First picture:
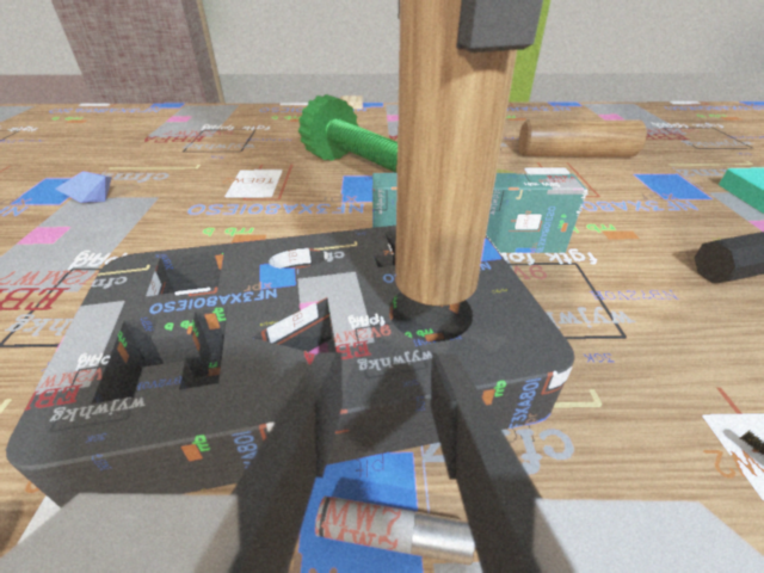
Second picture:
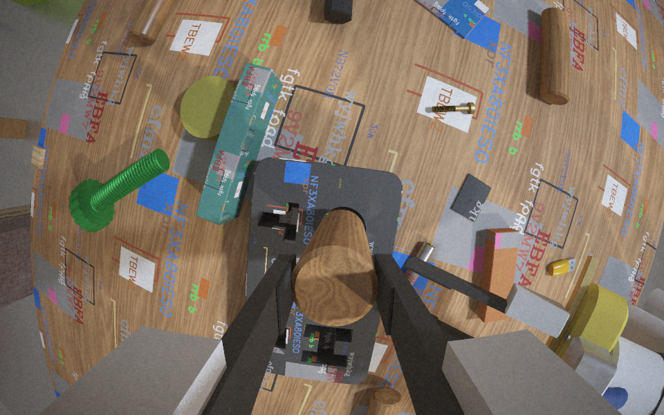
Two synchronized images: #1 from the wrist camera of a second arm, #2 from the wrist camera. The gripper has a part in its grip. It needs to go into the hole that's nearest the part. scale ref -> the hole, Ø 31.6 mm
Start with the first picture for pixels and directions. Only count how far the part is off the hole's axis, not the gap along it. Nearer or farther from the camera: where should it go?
nearer
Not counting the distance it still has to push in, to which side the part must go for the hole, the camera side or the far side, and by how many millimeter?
To the camera side, 1 mm.
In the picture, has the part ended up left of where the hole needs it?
No
